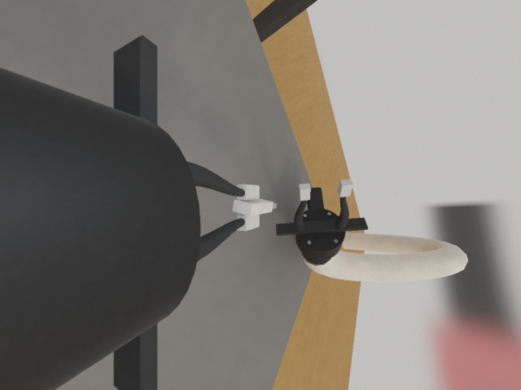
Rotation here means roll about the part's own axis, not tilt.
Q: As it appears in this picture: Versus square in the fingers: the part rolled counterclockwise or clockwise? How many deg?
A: clockwise, 11°
